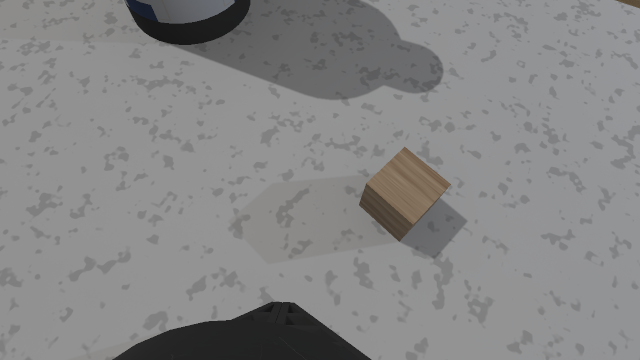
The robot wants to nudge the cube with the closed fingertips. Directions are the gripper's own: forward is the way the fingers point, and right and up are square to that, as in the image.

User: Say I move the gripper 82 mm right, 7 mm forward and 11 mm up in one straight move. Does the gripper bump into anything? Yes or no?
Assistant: No
